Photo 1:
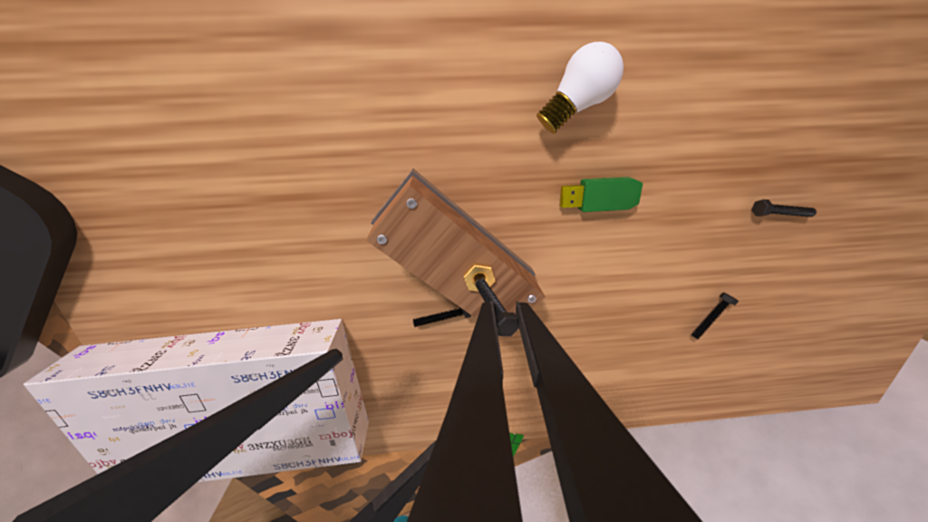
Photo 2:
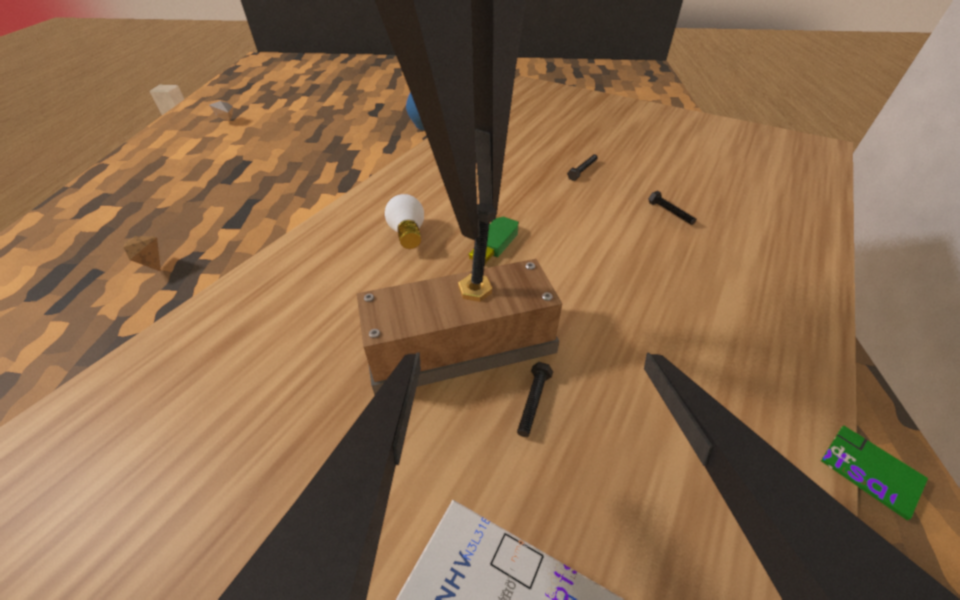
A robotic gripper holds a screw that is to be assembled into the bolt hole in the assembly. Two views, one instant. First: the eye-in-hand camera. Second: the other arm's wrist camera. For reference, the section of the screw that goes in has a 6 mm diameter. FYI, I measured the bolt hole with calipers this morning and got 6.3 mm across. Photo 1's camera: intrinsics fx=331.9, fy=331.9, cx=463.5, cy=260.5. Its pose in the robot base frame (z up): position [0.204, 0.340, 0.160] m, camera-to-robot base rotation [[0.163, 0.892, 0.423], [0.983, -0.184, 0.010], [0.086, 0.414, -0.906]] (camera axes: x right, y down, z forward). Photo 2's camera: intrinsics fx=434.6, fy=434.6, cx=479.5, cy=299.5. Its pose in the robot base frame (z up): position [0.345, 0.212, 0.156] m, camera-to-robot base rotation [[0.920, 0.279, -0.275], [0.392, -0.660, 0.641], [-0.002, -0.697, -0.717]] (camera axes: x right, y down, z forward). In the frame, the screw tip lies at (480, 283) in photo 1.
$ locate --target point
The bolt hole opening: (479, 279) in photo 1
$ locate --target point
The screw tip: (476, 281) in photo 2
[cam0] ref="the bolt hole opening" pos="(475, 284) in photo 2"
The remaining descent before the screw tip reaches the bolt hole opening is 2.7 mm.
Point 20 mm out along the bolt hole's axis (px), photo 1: (485, 300)
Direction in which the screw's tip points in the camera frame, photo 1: [-0.25, -0.41, 0.88]
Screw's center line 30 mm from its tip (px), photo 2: (482, 223)
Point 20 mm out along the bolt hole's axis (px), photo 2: (474, 251)
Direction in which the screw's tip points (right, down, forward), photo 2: [-0.09, 0.79, 0.61]
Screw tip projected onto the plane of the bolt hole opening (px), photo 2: (476, 285)
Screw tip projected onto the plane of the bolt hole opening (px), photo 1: (480, 281)
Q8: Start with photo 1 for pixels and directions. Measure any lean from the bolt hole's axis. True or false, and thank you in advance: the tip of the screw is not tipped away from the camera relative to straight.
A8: True
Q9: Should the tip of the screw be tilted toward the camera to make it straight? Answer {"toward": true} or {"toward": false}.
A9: {"toward": false}
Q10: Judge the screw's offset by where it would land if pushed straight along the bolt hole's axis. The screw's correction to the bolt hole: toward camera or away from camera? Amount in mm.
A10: Toward camera, 0.9 mm.
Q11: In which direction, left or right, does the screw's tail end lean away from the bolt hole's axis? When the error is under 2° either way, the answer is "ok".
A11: Right
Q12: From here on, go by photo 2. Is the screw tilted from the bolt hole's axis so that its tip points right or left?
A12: Left
